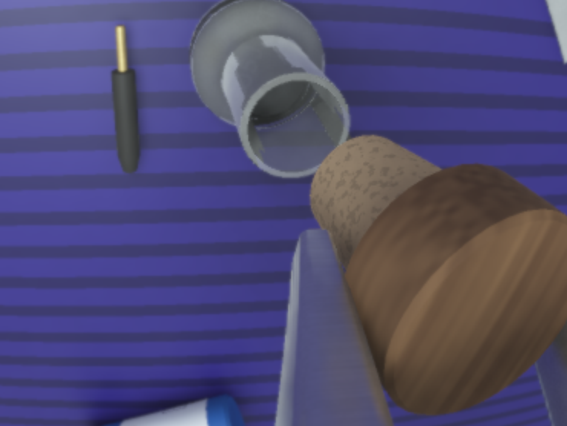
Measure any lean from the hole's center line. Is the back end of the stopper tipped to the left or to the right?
right

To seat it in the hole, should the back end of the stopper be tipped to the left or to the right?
left

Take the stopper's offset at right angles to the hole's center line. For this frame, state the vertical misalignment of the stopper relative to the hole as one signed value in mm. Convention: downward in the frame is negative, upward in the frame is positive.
+3.3 mm

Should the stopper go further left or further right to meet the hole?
left
